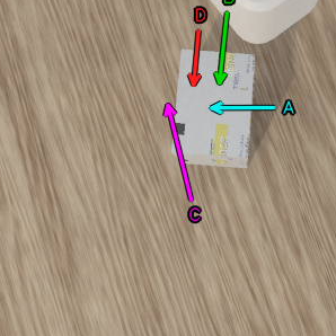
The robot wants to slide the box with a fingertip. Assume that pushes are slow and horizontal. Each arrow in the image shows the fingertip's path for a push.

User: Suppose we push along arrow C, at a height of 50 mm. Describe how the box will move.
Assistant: It slides, and turns clockwise by about 40° (seen from above).
